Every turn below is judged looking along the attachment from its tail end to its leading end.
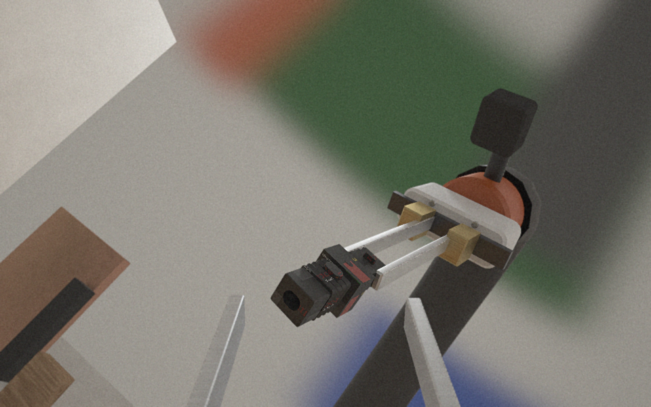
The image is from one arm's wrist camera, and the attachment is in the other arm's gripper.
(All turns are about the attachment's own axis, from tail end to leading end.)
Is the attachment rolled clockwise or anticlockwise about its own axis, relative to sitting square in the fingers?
anticlockwise
